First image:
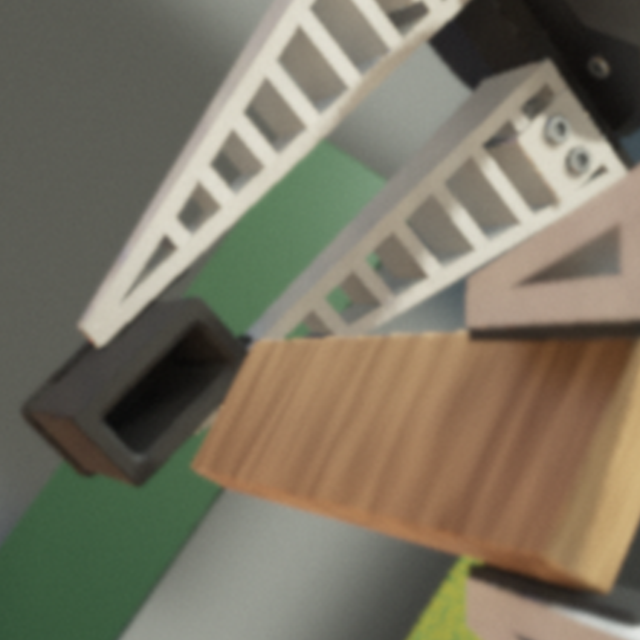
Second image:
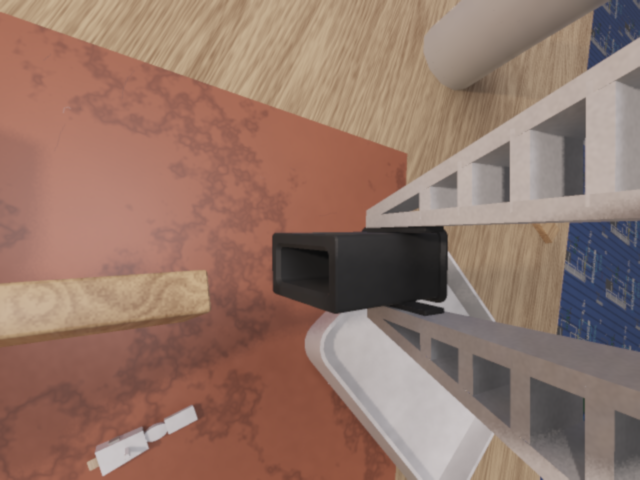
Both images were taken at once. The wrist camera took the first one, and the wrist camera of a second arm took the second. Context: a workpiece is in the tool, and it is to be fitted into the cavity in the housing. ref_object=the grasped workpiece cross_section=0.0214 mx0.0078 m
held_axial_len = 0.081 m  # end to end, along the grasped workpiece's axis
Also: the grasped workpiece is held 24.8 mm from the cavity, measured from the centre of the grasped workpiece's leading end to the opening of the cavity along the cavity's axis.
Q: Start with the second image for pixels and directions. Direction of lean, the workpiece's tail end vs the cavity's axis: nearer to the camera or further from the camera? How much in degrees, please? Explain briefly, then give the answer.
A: If it were straight, the workpiece would be seen about 76° from end-on
It's seen about 76° from end-on
Its tail end leans 76 - 76 = 0°
=> 0 degrees
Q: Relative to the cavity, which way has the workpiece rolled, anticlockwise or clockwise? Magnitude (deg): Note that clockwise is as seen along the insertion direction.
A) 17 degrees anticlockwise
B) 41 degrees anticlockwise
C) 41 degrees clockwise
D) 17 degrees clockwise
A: A
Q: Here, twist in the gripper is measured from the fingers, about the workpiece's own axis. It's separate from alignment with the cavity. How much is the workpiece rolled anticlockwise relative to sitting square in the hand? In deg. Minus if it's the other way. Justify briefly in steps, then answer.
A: Across its leading end, its midline runs from [193, 279] to [196, 317]
Square in the fingers, that would run from [191, 283] to [198, 314]
So it's rolled about 29° clockwise
=> -29
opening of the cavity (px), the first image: [169, 390]
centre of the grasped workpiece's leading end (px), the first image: [244, 415]
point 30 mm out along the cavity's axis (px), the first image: [237, 395]
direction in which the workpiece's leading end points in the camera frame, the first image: [-0.47, -0.02, 0.88]
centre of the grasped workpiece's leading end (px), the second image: [194, 298]
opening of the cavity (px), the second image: [299, 268]
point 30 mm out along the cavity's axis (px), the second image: [167, 278]
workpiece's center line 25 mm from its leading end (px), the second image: [41, 314]
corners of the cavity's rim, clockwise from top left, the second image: [277, 246], [326, 251], [326, 295], [277, 281]
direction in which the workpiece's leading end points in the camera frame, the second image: [0.83, -0.02, 0.55]
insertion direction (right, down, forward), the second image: [0.83, -0.02, 0.55]
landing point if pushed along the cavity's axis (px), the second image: [299, 286]
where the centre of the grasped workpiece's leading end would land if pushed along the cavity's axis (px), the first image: [187, 408]
